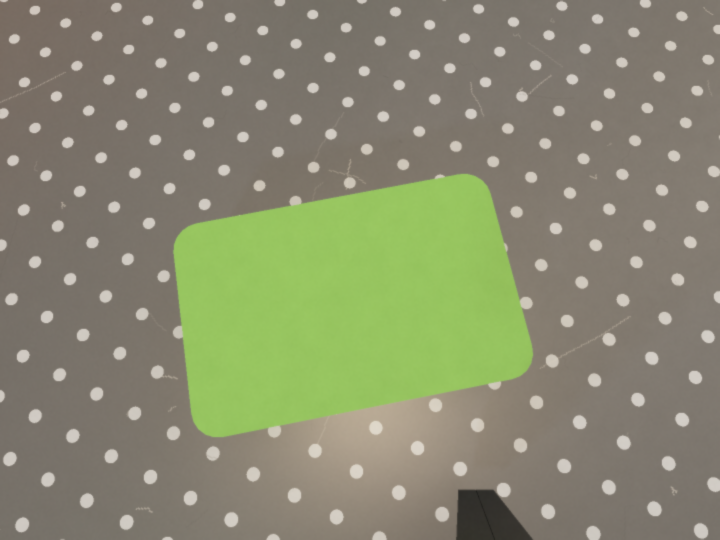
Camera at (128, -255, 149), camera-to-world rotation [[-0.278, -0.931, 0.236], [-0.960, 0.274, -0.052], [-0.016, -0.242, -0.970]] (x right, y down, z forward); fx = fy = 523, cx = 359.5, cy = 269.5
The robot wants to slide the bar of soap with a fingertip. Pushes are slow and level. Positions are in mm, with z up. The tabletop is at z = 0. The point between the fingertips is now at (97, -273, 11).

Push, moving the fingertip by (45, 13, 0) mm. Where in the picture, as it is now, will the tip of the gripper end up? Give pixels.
(370, 340)

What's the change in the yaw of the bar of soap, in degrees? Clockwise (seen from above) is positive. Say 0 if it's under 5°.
0

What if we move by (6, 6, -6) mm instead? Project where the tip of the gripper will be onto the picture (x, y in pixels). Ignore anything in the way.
(441, 480)

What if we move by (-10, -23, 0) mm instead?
(577, 517)

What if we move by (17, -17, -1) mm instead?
(516, 415)
